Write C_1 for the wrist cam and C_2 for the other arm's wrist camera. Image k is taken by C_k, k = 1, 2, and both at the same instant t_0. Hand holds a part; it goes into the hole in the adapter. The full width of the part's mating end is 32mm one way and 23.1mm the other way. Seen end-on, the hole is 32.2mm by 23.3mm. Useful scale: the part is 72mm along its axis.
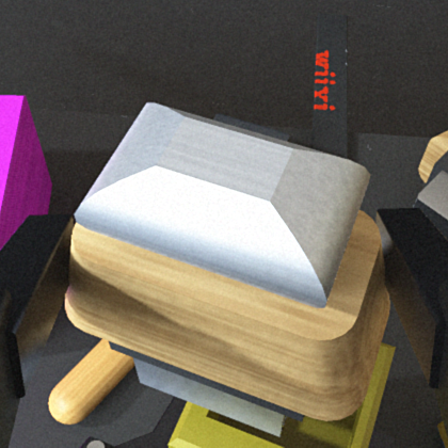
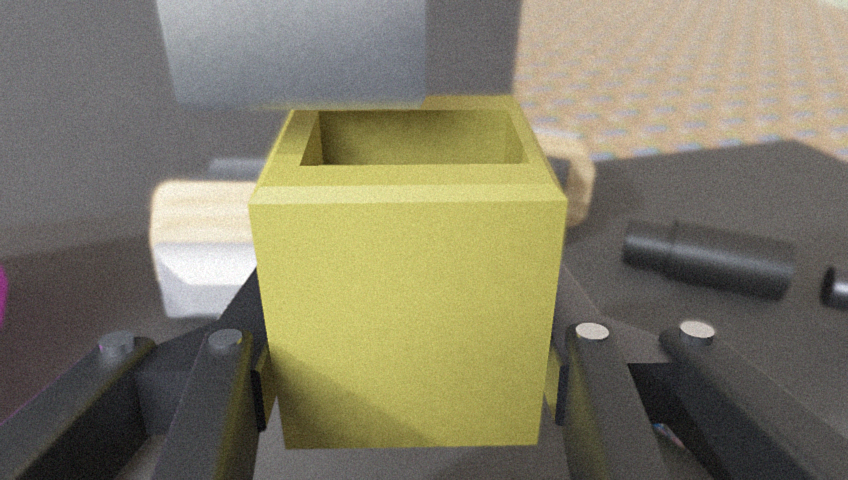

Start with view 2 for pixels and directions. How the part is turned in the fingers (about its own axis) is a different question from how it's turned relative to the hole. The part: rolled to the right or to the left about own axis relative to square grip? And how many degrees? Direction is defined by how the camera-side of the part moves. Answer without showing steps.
left, 23°
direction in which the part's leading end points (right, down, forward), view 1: [-0.01, 0.60, 0.80]
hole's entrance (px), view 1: x=290, y=395
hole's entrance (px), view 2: x=414, y=134
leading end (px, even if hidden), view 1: x=228, y=364
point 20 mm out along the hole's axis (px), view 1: x=297, y=360
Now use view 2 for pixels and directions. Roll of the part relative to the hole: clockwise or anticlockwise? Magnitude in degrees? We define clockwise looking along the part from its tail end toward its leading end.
0°
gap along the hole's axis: 8.3 mm
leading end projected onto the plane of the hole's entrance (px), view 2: x=317, y=138
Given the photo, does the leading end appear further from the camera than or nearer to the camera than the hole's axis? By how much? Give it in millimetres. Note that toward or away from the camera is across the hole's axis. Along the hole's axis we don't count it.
nearer, 0.4 mm
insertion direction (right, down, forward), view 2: [0.00, 0.86, 0.51]
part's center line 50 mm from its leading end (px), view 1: x=226, y=242
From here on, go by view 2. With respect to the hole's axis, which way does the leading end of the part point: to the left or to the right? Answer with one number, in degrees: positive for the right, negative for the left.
0
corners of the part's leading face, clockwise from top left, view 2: x=225, y=66, x=415, y=64, x=419, y=108, x=186, y=110
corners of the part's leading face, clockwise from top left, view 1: x=186, y=300, x=308, y=344, x=276, y=435, x=145, y=384
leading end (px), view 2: x=313, y=85
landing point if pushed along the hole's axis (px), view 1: x=228, y=378
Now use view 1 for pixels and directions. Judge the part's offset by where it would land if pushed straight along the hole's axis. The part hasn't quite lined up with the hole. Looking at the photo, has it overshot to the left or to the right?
It has overshot to the left.
